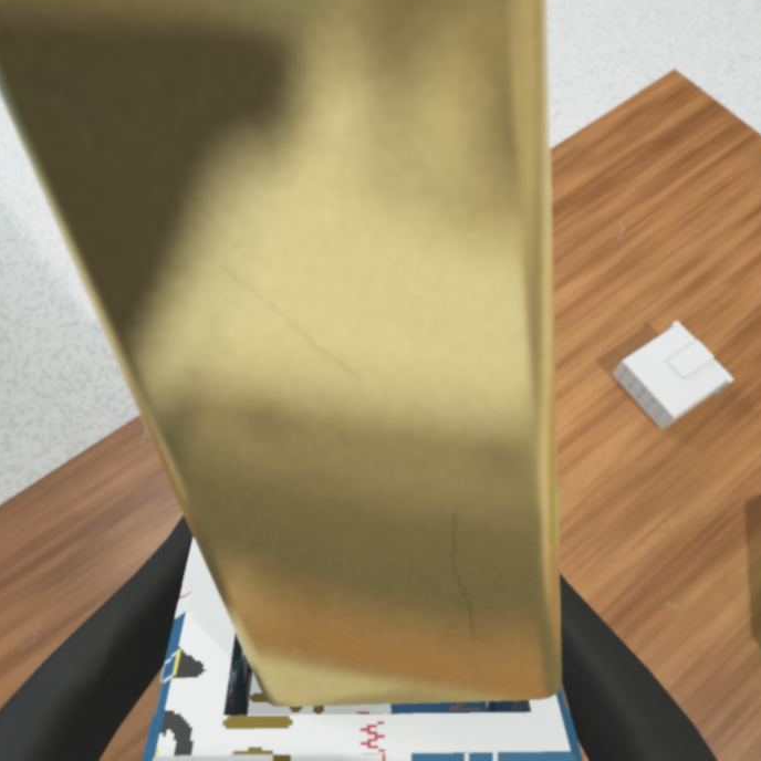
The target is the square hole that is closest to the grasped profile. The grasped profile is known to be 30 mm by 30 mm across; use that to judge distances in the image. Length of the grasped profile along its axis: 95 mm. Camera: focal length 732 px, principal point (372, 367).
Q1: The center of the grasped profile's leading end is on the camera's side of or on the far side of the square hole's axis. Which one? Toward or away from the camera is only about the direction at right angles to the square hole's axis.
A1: camera's side
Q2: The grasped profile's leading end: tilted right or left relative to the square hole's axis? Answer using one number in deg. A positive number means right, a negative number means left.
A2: 11
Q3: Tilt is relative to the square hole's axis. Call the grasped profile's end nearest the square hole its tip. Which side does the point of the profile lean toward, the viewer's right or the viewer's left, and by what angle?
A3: The viewer's right, 11°
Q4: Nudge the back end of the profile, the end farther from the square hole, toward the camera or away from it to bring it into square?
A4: Away from it
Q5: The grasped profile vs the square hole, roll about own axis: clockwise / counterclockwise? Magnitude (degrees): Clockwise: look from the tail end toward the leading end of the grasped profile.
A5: clockwise, 6°
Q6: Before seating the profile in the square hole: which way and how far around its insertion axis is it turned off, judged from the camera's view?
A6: clockwise 6°
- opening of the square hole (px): (373, 589)
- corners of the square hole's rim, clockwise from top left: (254, 496), (483, 497), (531, 712), (222, 715)
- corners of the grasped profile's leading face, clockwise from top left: (301, 492), (529, 475), (565, 699), (258, 707)
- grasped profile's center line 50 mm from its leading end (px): (324, 147)
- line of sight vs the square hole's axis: 40°
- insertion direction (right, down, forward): [-0.04, 0.83, 0.55]
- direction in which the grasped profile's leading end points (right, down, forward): [0.16, 0.81, 0.57]
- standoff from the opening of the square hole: 3.5 mm
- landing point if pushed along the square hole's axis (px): (408, 598)
